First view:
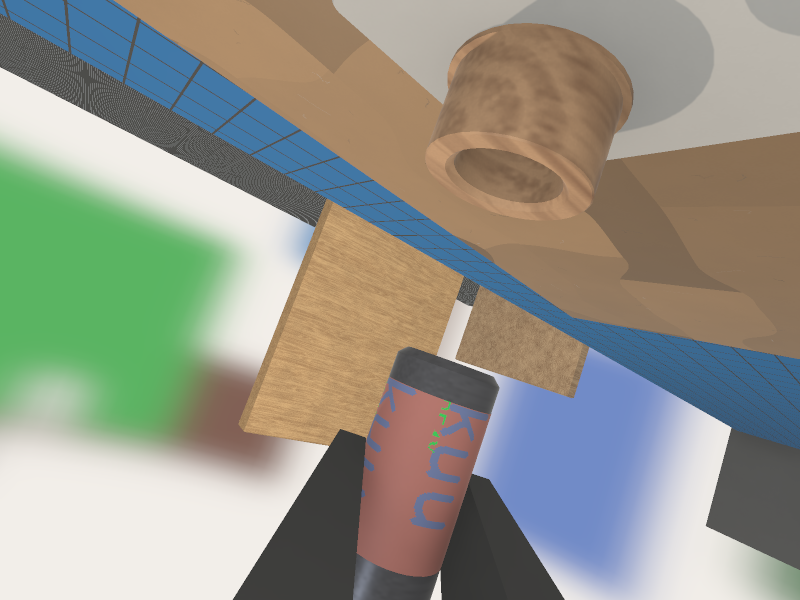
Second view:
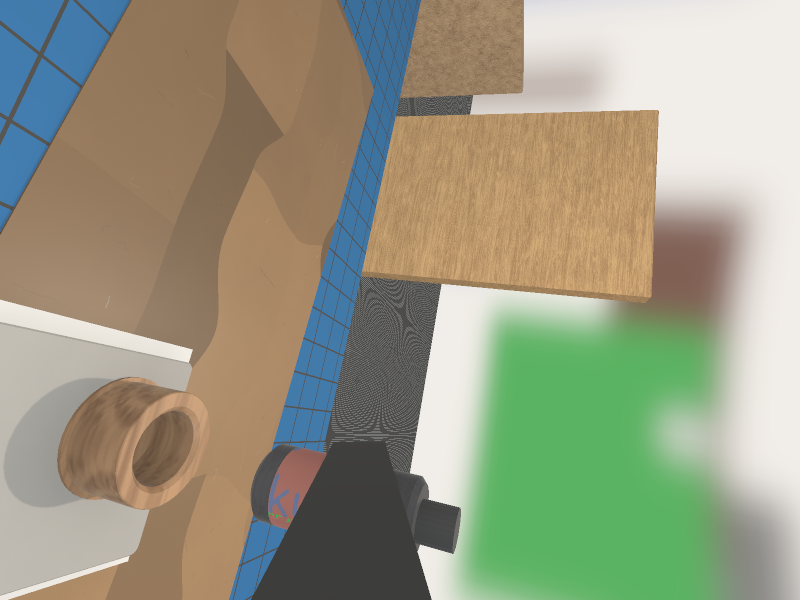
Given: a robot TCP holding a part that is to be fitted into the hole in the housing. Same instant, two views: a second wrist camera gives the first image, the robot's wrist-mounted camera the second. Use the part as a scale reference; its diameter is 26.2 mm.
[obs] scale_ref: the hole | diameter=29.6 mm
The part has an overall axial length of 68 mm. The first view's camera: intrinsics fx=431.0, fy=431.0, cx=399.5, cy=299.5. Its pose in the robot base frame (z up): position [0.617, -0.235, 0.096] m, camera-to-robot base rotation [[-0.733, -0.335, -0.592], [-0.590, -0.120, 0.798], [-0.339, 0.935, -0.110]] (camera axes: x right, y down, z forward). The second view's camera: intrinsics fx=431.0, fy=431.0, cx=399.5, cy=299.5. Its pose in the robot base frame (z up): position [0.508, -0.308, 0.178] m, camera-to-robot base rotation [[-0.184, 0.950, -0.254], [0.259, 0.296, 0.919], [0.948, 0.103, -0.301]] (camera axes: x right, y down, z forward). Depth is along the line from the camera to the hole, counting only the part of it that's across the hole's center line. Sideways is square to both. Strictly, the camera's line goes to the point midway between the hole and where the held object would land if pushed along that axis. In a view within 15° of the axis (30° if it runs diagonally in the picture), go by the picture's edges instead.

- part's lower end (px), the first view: (450, 361)
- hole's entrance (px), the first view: (504, 183)
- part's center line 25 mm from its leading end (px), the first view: (416, 460)
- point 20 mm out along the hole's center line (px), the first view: (480, 252)
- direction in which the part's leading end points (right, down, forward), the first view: [0.34, -0.93, 0.11]
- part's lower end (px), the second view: (269, 480)
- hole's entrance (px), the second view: (169, 448)
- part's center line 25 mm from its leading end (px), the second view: (332, 497)
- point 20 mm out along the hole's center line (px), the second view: (209, 459)
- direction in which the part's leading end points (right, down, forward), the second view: [-0.95, -0.10, 0.30]
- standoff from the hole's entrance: 49 mm
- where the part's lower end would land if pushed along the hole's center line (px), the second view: (162, 451)
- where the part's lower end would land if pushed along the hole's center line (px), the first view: (512, 180)
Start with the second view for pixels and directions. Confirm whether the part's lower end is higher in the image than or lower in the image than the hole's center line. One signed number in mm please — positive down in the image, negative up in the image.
+2
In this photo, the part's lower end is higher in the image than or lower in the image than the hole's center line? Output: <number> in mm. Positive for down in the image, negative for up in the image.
+2
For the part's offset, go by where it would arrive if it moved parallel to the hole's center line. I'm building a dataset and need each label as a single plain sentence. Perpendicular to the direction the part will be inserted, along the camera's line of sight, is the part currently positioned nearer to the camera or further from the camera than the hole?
It is positioned nearer to the camera.
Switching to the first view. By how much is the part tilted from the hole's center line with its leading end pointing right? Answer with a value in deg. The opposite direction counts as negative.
0
